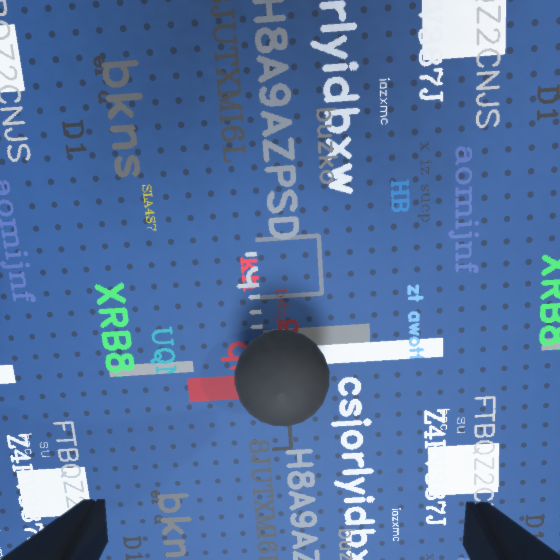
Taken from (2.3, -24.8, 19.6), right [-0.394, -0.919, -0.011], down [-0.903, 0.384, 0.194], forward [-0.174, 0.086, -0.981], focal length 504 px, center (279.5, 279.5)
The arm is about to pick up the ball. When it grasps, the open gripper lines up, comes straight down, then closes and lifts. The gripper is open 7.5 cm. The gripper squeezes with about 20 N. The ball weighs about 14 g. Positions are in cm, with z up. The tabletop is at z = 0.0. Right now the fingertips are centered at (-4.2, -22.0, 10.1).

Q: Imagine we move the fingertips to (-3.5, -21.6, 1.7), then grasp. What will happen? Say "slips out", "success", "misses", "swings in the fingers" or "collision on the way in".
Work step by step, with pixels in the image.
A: Open fingertips: (167, 359) and (368, 360)
Their height above the table: 1.7 cm
Way in: clear.
The fingers overlap it by 1.8 cm from their tips.
Width at the pads: 3.5 cm
Once gripped, the pads press on it head-on.
Weight: about 14 g
Center of mass: (282, 377), 0.7 cm horizontally from the middle of where it's gripped
The pads can hold that.
Answer: success
